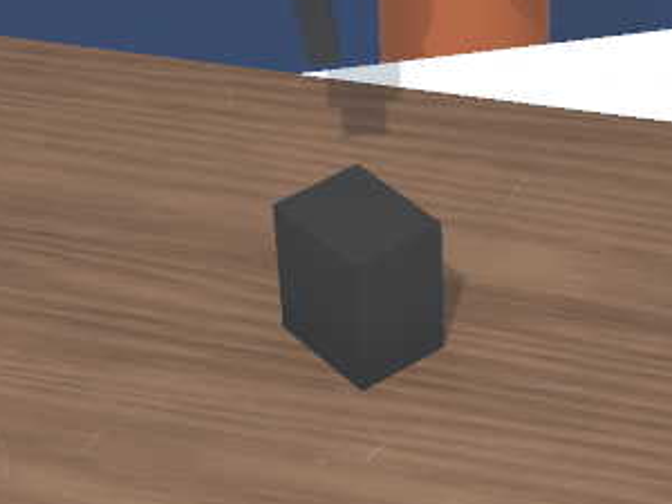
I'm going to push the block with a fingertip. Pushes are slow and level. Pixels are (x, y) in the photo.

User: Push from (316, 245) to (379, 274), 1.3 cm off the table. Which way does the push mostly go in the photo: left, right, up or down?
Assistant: right

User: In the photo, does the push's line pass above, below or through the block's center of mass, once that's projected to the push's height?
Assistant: Above it

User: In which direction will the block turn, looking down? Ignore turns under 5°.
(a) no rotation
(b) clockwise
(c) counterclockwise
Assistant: b
